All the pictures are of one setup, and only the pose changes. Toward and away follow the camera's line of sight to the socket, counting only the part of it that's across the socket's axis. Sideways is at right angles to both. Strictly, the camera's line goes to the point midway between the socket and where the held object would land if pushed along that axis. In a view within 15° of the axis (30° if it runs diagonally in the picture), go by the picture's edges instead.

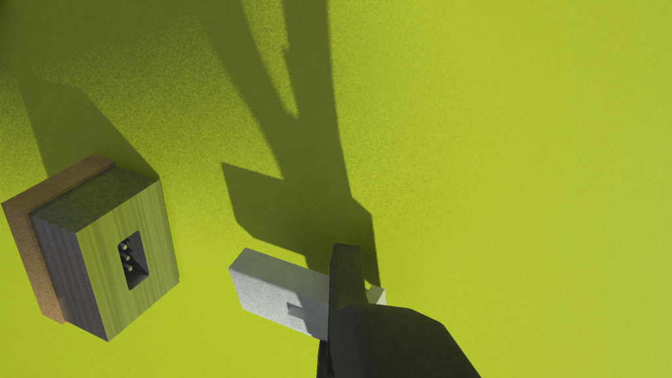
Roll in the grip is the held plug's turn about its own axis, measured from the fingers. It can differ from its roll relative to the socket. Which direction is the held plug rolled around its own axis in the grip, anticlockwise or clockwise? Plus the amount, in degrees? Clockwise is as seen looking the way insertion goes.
30° anticlockwise

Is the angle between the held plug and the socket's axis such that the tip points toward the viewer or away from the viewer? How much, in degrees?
0°
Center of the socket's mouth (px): (134, 260)
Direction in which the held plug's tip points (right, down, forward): [-0.88, -0.24, 0.41]
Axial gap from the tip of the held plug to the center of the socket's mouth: 25.2 mm

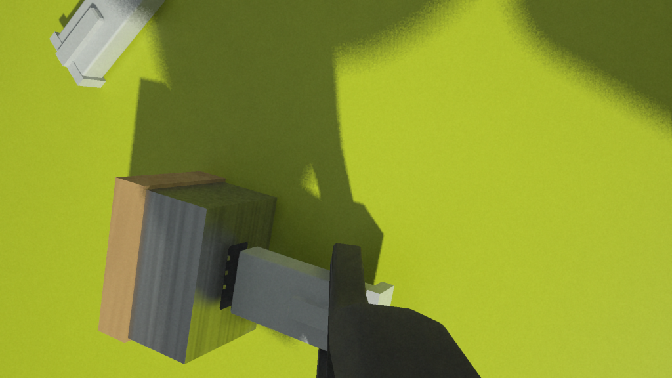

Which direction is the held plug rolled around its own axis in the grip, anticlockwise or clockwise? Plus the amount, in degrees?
6° clockwise

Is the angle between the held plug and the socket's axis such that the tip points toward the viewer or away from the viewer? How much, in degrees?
0°
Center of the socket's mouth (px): (233, 275)
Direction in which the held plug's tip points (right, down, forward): [-0.88, -0.24, 0.42]
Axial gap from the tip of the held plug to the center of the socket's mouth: 1.8 mm

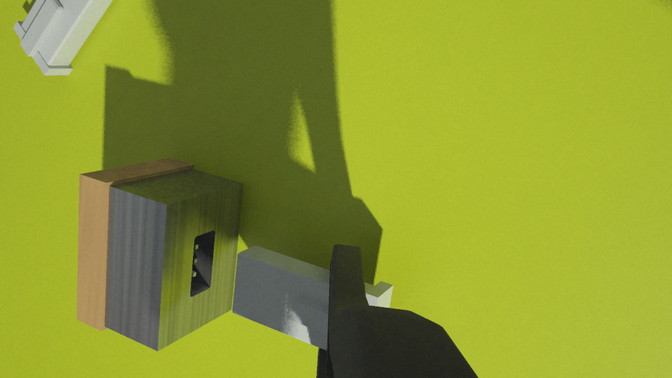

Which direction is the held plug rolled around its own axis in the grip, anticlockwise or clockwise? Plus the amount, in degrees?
0°

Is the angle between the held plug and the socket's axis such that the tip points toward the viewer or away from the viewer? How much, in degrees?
0°
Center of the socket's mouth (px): (202, 263)
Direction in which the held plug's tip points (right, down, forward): [-0.88, -0.24, 0.41]
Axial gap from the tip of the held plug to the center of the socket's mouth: 8.3 mm

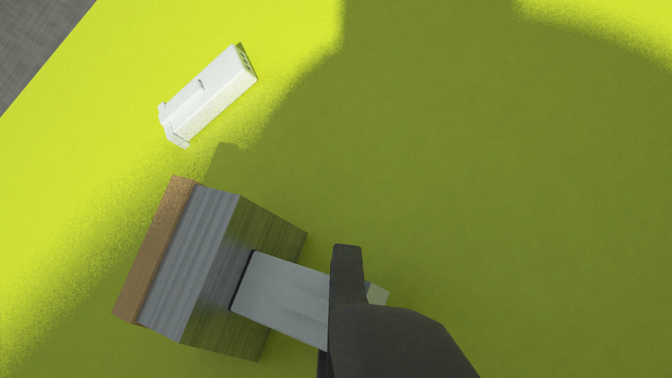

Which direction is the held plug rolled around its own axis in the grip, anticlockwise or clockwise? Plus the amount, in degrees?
29° clockwise

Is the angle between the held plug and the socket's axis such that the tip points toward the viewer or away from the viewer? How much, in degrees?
0°
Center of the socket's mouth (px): (249, 282)
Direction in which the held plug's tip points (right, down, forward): [-0.77, -0.17, 0.62]
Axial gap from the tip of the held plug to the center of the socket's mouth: 0.2 mm

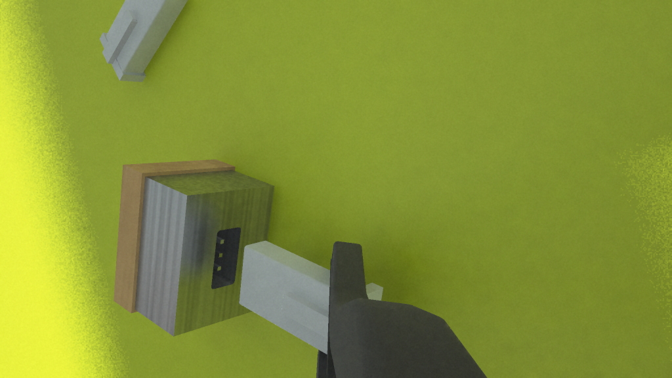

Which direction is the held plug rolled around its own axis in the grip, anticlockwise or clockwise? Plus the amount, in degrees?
0°

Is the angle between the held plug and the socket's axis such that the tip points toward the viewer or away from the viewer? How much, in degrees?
0°
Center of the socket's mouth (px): (226, 258)
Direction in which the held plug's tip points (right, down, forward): [-0.75, -0.27, 0.60]
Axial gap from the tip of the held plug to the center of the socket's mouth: 6.8 mm

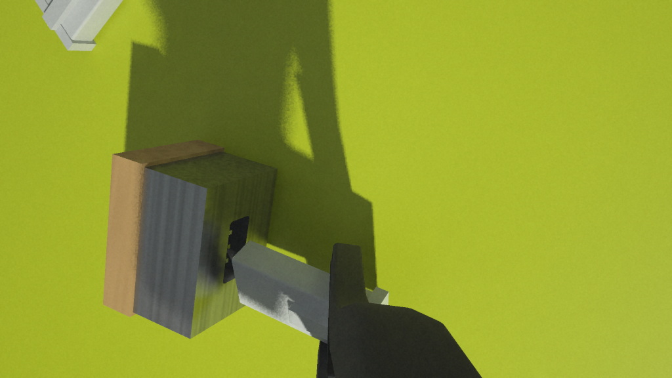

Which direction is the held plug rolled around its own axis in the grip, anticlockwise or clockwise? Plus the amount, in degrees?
26° anticlockwise

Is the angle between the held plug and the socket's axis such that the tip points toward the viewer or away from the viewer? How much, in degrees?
0°
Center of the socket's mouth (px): (236, 249)
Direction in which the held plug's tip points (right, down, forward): [-0.87, -0.31, 0.39]
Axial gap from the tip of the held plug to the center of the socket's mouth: 2.6 mm

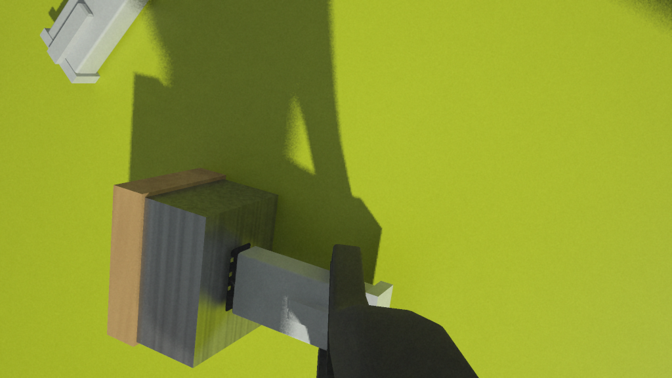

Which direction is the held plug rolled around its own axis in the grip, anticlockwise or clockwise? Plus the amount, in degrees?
1° clockwise

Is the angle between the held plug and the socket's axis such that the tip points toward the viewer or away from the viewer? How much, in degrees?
0°
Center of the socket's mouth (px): (238, 276)
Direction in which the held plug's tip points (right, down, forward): [-0.88, -0.24, 0.42]
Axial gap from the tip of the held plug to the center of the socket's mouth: 1.1 mm
